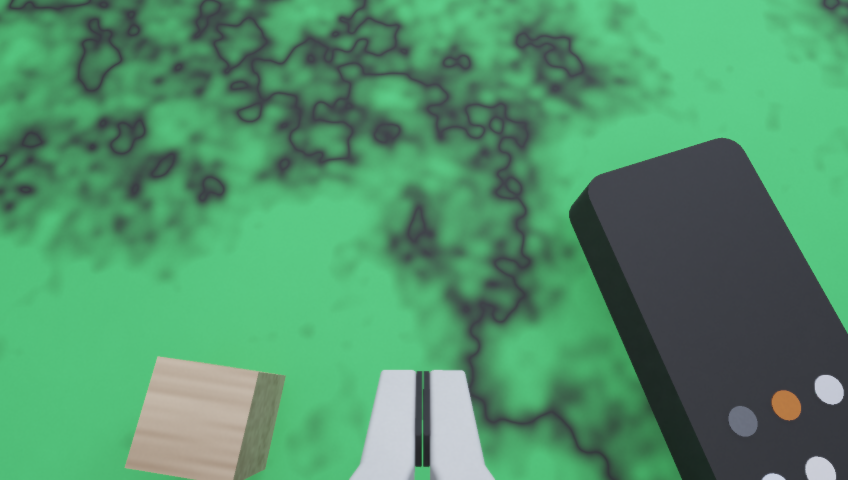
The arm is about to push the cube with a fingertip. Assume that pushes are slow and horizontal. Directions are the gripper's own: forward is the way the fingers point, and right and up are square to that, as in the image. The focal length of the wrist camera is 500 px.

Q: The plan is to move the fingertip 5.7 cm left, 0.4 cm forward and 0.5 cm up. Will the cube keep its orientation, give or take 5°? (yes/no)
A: no
